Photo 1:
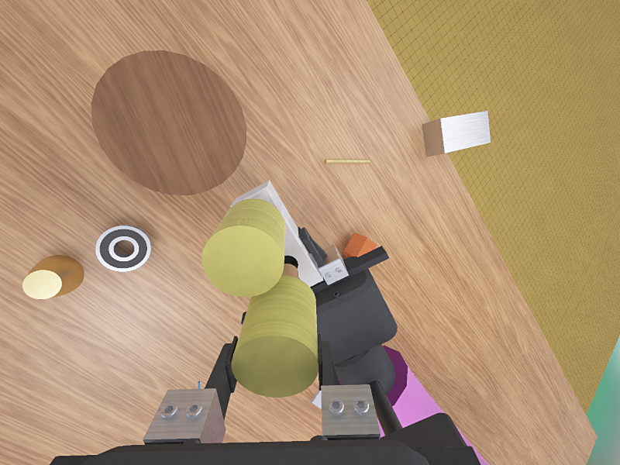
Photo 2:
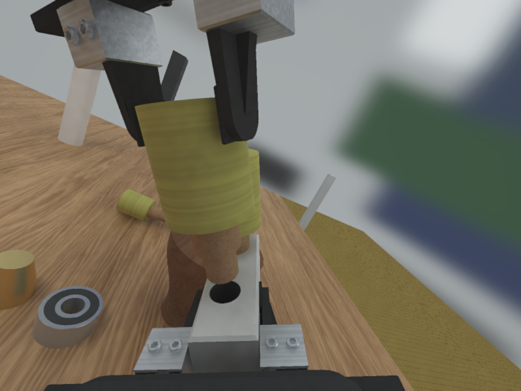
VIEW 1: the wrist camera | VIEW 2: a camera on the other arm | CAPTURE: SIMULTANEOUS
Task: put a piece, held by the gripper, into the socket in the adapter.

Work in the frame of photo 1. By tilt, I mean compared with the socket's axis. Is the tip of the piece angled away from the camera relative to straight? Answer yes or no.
no
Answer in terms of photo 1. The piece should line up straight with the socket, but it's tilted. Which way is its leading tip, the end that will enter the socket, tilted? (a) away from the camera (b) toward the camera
b
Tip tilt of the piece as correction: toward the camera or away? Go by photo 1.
As correction, the tip should be tilted 2° away from the camera.
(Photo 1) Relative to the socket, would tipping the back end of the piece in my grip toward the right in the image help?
Yes
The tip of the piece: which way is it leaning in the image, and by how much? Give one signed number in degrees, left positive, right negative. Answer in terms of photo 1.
-3°
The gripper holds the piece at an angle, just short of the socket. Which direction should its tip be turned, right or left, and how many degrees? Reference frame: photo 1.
Left, 3 degrees
